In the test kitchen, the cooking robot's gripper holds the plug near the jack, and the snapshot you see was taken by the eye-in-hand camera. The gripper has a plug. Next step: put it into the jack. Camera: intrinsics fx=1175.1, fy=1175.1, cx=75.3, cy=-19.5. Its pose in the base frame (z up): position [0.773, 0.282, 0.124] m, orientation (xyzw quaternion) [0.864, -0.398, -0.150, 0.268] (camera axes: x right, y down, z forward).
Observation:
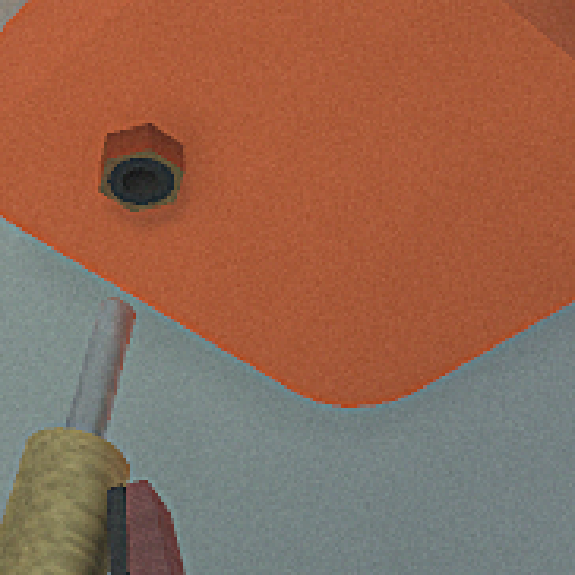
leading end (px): (118, 307)
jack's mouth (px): (141, 181)
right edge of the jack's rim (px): (160, 181)
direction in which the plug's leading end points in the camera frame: [0.24, -0.57, 0.79]
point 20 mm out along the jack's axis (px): (141, 320)
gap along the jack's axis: 18 mm
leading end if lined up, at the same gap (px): (141, 308)
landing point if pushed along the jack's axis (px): (120, 181)

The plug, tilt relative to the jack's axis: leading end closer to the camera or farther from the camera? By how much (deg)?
0°

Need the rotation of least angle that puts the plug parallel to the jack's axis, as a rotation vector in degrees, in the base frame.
[8, 7, 0]

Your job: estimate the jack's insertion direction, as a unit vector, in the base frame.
[0.00, 0.00, -1.00]

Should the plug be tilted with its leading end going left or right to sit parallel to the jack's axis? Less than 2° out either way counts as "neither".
left

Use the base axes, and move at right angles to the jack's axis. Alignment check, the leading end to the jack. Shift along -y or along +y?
-y

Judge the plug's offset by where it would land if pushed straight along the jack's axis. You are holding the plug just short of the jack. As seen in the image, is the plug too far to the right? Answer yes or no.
No

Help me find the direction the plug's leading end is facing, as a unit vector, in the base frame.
[0.13, -0.14, -0.98]

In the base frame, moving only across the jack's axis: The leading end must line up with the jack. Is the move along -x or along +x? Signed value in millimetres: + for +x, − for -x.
2
